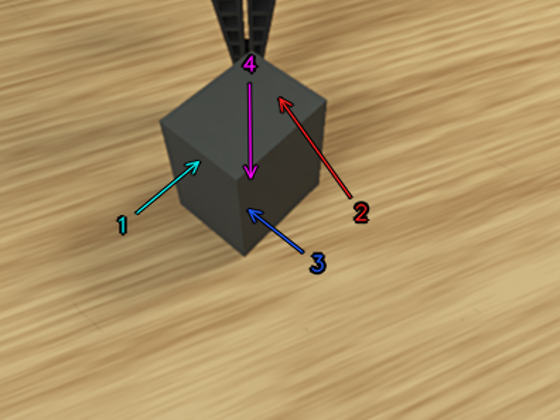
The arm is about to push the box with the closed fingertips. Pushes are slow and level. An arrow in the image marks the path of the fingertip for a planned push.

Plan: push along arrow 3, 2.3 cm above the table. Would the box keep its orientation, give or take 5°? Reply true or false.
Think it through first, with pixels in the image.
The push goes from (302, 252) to (249, 210).
In the image, it goes mostly left.
The center of mass is at (248, 156). Projected to the push's height, it's at (249, 174).
The push's line passes below the center of mass.
Pushing left, below the center of mass, turns it clockwise.
Answer: false
